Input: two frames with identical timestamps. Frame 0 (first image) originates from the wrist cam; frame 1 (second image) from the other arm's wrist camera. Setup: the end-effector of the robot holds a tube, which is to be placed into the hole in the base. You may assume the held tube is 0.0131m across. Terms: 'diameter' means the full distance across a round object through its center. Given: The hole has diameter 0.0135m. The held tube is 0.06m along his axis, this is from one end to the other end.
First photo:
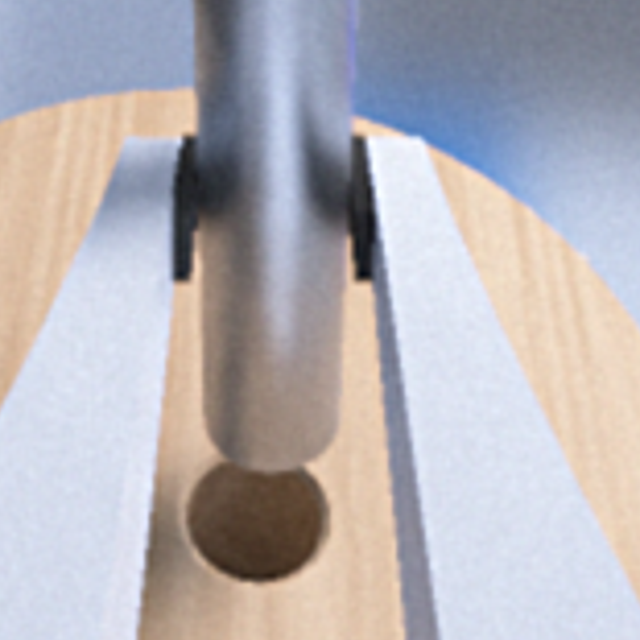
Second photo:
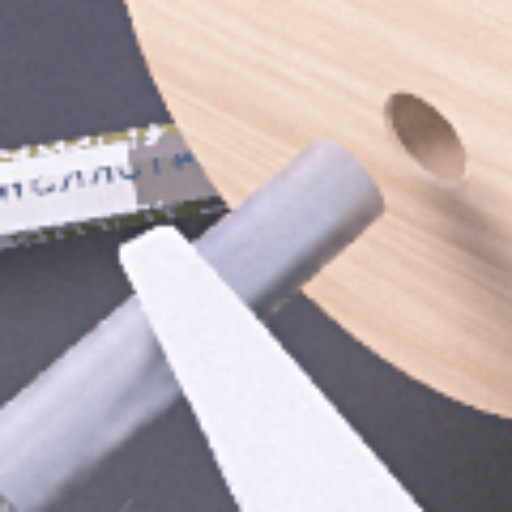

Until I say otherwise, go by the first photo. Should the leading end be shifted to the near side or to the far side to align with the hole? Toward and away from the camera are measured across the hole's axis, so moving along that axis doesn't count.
near side

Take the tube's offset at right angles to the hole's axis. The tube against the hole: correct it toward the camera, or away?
toward the camera

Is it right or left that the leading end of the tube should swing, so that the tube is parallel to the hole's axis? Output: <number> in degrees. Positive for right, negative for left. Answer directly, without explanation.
-8

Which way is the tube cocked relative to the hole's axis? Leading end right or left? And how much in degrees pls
8 degrees right

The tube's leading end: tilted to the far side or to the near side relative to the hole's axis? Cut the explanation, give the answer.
near side
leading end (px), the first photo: (272, 413)
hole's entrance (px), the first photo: (255, 513)
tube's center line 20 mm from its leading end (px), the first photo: (273, 262)
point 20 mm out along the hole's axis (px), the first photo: (284, 384)
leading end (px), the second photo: (348, 177)
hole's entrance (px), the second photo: (425, 140)
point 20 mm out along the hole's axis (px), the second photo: (320, 226)
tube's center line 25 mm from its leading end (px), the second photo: (206, 302)
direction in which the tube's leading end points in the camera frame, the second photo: [0.64, -0.64, 0.43]
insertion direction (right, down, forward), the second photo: [0.61, -0.57, 0.56]
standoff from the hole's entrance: 11.3 mm
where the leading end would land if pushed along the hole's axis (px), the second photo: (406, 130)
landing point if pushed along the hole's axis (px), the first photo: (256, 483)
